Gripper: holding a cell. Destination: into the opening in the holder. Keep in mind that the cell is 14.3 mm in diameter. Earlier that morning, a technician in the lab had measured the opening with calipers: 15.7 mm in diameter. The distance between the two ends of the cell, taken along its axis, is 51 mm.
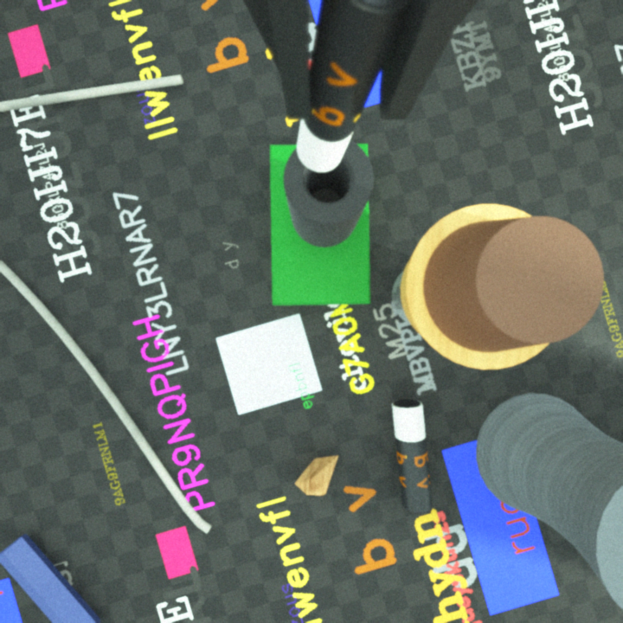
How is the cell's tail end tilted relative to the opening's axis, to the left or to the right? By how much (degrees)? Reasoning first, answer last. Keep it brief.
Leading end at (319, 149)
30 mm back along its center line: (343, 72)
If it were straight, that would be at (322, 74)
The difference has a component of 20.3 px to the right
At about 4.71 px/mm, that's 20.3 / 4.71 = 4.3 mm
Its tail end leans asin(4.3 / 30) = 8° that way, so its leading end points to the left
Final answer: right, 8°
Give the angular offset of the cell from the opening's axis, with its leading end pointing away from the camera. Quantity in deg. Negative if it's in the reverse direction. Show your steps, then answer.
If it were straight, the cell would be seen about 28° from end-on
It's seen about 31° from end-on
Its tail end leans 31 - 28 = 3° further from the camera, so its leading end points nearer to the camera
Final answer: -3
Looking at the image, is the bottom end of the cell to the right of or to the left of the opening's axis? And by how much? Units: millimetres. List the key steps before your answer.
Leading end at (319, 149), opening at (328, 178)
Gap along the axis ≈ 8.5 mm
Pushed straight in, it lands at (319, 163)
Its miss has a component of 10.7 px to the left
Scale that way ≈ 2.95 px/mm
Offset = 10.7 / 2.95 = 3.6 mm
Final answer: left, 3.6 mm
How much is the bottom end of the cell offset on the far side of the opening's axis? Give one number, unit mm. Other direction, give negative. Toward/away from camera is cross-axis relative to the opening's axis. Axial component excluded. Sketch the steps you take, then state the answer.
Leading end at (319, 149), opening at (328, 178)
Gap along the axis ≈ 8.5 mm
Pushed straight in, it lands at (319, 163)
Its miss has a component of 14.9 px further from the camera
Scale that way ≈ 2.95 px/mm
Offset = 14.9 / 2.95 = 5.1 mm
Final answer: 5.1
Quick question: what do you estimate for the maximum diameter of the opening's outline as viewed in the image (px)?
46 px
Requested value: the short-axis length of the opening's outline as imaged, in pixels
46 px
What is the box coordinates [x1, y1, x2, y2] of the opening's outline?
[305, 155, 351, 201]
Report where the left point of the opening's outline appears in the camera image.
(305, 177)
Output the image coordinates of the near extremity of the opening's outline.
(326, 201)
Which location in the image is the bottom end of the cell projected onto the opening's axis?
(329, 167)
